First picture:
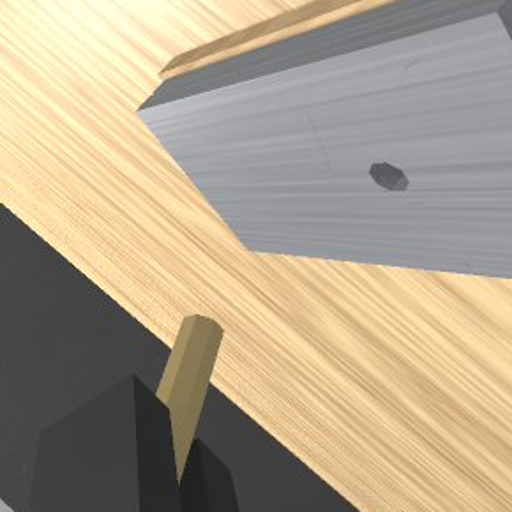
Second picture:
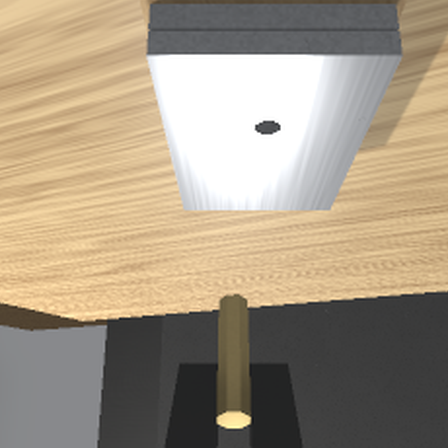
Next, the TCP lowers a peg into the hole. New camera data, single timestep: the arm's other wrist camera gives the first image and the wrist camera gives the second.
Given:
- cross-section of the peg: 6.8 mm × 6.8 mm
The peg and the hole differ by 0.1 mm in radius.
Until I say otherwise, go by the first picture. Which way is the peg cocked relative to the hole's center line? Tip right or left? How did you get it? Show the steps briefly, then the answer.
Tip at [202, 329]
10 mm back along its center line: [185, 379]
If it were straight, that would be at [165, 377]
The difference has a component of 18.4 px right
At about 6.63 px/mm, that's 18.4 / 6.63 = 2.8 mm
Its tail end leans asin(2.8 / 10) = 16° that way, so its tip points left
Answer: Left
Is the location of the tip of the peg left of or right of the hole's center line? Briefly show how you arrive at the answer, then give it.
Tip at [202, 329], hole at [388, 177]
Gap along the axis ≈ 44.8 mm
Pushed straight in, it lands at [342, 143]
Its miss has a component of 57.1 px left
Scale that way ≈ 5.63 px/mm
Offset = 57.1 / 5.63 = 10.1 mm
Answer: Left
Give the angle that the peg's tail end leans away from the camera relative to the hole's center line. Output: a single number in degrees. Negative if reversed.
-22
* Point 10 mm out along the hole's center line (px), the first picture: [361, 215]
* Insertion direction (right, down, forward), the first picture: [0.63, -0.71, 0.31]
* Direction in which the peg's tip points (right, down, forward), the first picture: [0.35, -0.64, 0.68]
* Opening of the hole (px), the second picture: [267, 127]
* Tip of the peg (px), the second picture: [233, 303]
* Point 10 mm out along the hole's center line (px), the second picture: [268, 162]
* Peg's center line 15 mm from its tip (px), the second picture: [233, 358]
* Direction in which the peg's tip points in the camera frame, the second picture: [0.00, -0.69, 0.73]
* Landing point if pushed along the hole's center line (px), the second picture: [233, 137]
